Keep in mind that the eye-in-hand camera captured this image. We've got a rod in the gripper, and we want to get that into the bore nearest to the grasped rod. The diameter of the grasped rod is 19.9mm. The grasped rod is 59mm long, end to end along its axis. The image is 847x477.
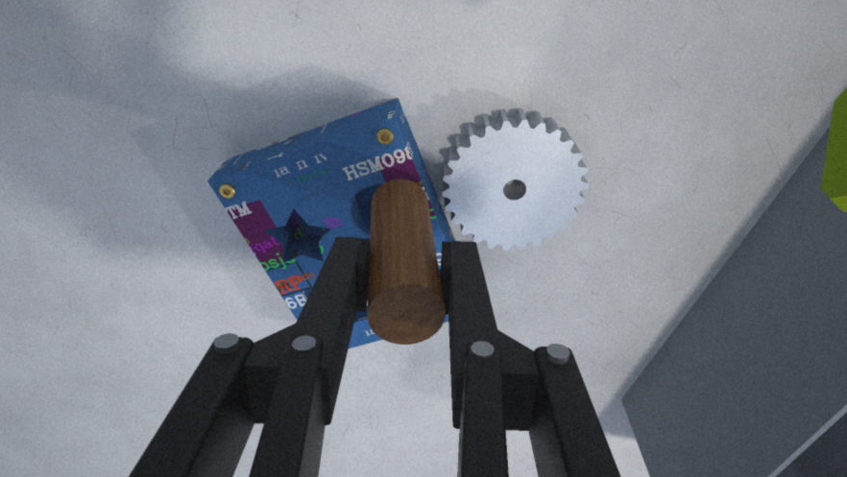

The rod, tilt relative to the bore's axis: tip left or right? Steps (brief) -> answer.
Tip at (400, 204)
50 mm back along its center line: (405, 293)
If it were straight, that would be at (387, 293)
The difference has a component of 17.2 px right
At about 3.73 px/mm, that's 17.2 / 3.73 = 4.6 mm
Its tail end leans asin(4.6 / 50) = 5° that way, so its tip points left
=> Left
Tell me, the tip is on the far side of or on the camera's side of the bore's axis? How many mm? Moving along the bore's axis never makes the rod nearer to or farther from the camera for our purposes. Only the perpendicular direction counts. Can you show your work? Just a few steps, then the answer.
Tip at (400, 204), bore at (381, 212)
Gap along the axis ≈ 9.0 mm
Pushed straight in, it lands at (401, 193)
Its miss has a component of 22.9 px towards the camera
Scale that way ≈ 2.38 px/mm
Offset = 22.9 / 2.38 = 9.6 mm
=> Camera's side, 9.6 mm
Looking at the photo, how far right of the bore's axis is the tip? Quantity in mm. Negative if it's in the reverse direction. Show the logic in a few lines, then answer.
Tip at (400, 204), bore at (381, 212)
Gap along the axis ≈ 9.0 mm
Pushed straight in, it lands at (401, 193)
Its miss has a component of 16.8 px right
Scale that way ≈ 2.72 px/mm
Offset = 16.8 / 2.72 = 6.2 mm
=> 6.2
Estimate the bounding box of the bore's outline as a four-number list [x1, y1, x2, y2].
[350, 185, 411, 238]
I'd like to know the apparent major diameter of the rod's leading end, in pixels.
57 px
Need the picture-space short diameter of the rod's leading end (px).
50 px
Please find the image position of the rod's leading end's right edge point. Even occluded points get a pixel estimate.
(427, 208)
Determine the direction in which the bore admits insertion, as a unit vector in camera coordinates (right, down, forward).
[0.00, -0.51, 0.86]
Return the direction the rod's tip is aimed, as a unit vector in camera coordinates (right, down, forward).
[-0.09, -0.51, 0.86]
